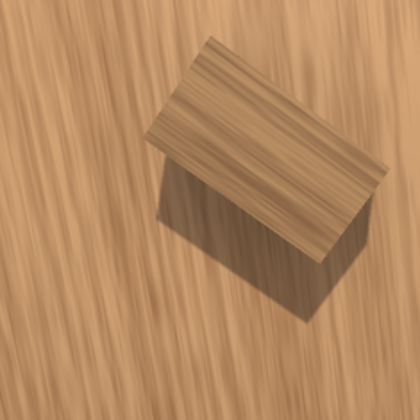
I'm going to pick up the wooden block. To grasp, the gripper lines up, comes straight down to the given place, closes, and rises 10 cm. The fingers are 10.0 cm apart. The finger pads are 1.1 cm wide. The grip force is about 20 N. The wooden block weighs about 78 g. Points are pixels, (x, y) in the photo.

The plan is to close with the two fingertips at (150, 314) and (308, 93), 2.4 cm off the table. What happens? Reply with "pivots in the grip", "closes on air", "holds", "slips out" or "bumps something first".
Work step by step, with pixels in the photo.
Way in: clear.
The fingers overlap it by 2.1 cm from their tips.
Width at the pads: 3.9 cm
Once gripped, the pads press on it head-on.
Weight: about 78 g
Center of mass: (270, 150), 0.2 cm horizontally from the middle of where it's gripped
The pads can hold that.
Answer: holds
